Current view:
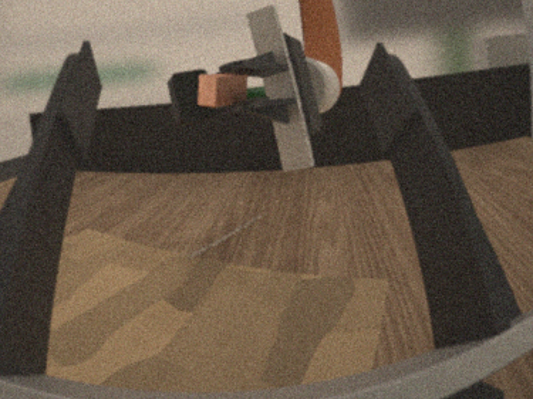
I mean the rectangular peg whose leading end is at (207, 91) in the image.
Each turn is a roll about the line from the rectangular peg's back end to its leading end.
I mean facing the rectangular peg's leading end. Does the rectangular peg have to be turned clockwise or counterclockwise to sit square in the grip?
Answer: Counterclockwise
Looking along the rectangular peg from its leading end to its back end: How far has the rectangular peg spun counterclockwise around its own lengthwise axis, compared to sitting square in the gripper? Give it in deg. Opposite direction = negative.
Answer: -20
